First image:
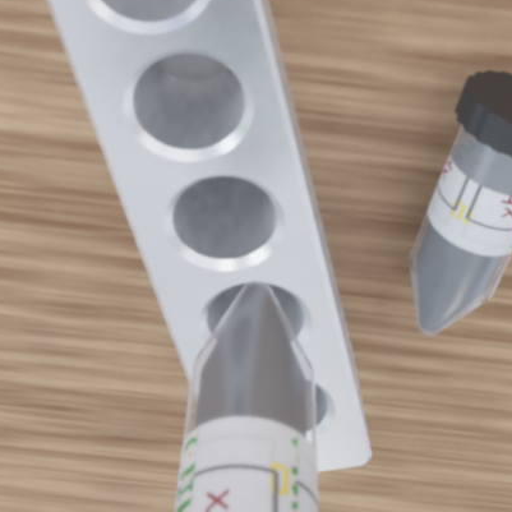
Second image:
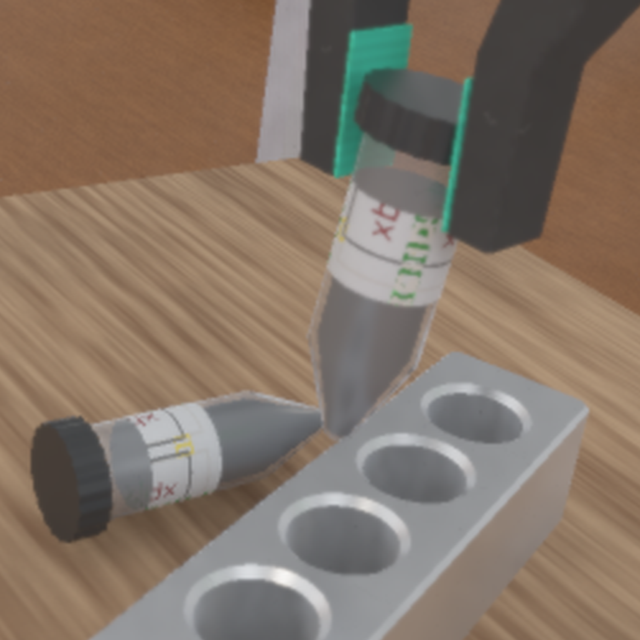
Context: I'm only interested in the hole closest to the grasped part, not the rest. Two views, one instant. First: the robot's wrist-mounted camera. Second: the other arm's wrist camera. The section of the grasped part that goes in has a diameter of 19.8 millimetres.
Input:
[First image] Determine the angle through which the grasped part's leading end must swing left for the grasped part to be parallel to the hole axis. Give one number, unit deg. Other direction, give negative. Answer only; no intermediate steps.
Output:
+4

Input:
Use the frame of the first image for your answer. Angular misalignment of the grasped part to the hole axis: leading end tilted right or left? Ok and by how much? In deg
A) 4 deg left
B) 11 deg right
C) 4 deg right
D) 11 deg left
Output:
C

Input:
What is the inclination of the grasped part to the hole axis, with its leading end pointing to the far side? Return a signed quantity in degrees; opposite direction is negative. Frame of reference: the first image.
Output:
-5

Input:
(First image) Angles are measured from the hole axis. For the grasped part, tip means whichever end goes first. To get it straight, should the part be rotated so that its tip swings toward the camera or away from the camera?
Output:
Away from the camera

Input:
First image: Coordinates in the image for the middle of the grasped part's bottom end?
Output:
[257, 290]

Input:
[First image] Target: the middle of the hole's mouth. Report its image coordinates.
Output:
[224, 224]

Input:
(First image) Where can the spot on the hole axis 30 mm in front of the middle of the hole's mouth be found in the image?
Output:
[224, 340]

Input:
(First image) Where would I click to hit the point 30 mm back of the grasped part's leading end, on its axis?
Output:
[249, 446]

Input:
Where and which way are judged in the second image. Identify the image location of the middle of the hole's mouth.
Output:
[344, 532]

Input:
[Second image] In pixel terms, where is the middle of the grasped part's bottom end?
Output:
[337, 433]

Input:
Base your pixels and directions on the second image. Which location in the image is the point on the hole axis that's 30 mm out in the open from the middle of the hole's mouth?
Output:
[369, 389]

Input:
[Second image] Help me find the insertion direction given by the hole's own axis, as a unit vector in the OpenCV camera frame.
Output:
[-0.16, 0.90, 0.41]

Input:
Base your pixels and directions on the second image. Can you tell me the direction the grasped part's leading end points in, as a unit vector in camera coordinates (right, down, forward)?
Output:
[-0.27, 0.89, 0.38]

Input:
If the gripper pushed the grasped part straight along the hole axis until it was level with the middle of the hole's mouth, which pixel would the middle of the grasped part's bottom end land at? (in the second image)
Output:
[323, 516]

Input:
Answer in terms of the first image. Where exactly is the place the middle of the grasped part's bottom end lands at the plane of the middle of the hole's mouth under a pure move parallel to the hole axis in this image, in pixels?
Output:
[253, 225]
